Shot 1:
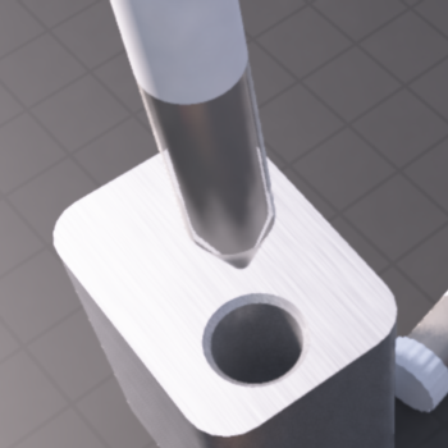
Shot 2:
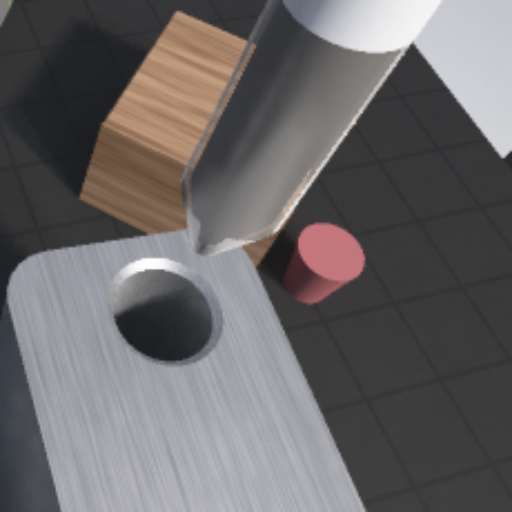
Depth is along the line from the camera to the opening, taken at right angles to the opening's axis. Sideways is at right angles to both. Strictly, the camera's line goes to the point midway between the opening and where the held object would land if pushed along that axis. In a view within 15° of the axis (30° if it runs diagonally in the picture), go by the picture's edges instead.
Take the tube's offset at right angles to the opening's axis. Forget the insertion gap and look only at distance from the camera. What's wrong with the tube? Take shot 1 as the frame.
Too far from the camera.
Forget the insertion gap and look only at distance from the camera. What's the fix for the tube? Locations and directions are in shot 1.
Move it toward the camera.
